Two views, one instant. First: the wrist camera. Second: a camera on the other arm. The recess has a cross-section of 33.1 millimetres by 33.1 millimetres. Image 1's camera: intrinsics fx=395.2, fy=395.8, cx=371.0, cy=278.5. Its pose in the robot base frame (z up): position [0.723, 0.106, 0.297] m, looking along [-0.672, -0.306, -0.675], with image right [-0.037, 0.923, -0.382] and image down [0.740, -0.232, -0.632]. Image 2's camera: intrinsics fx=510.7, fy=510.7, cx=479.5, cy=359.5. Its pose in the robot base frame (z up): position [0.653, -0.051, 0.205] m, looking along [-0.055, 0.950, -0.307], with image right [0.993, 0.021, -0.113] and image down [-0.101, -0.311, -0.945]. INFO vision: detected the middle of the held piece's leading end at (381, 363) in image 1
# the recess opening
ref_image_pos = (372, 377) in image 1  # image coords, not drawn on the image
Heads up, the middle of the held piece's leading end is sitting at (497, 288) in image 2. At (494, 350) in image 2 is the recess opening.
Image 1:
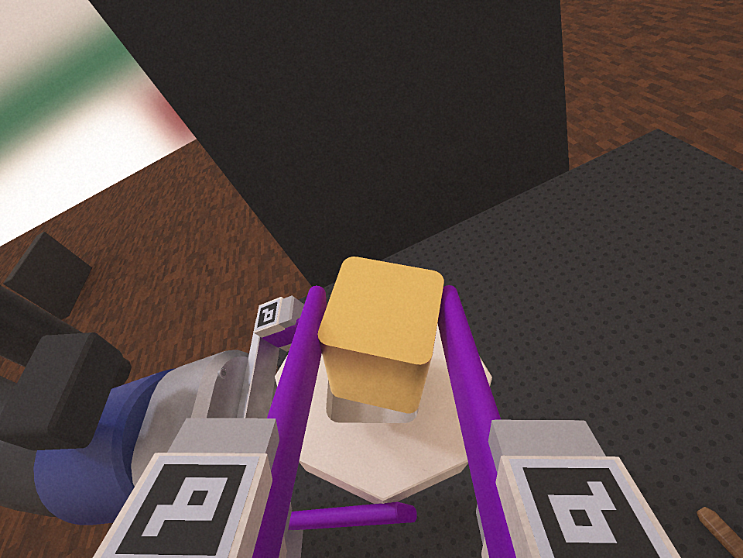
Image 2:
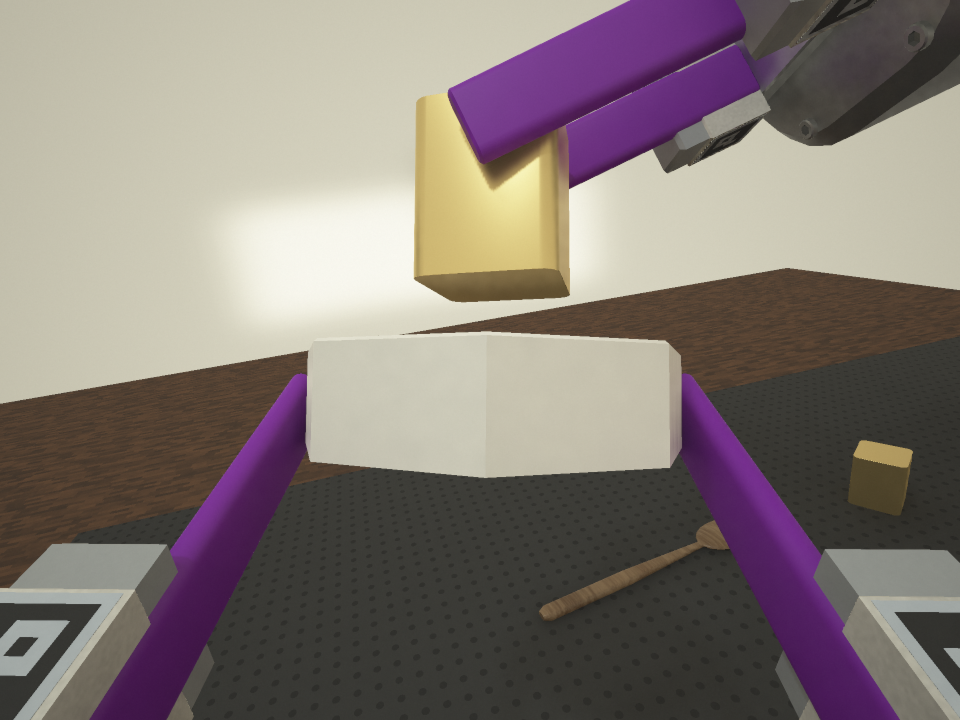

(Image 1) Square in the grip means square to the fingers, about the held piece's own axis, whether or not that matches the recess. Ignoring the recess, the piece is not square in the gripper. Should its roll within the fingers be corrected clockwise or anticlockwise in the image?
Anticlockwise
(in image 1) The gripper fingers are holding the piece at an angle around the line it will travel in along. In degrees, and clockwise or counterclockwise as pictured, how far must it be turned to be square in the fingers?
13 degrees, counterclockwise
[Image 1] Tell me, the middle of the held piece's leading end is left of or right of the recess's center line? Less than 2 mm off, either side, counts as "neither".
Right
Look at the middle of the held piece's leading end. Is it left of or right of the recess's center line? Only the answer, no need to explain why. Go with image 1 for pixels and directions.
Right
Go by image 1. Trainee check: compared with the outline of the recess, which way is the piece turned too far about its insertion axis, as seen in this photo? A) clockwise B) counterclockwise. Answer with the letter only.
A
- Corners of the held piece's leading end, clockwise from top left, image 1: (351, 318), (430, 334), (417, 415), (327, 395)
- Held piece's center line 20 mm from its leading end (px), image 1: (382, 335)
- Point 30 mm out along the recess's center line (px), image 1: (370, 340)
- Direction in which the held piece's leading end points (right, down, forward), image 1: [0.01, 0.59, 0.80]
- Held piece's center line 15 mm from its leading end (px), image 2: (497, 221)
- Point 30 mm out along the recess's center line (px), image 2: (495, 211)
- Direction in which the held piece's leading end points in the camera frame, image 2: [0.00, 1.00, -0.07]
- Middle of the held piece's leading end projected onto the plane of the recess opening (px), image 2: (496, 351)
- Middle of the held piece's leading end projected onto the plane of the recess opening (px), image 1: (381, 379)
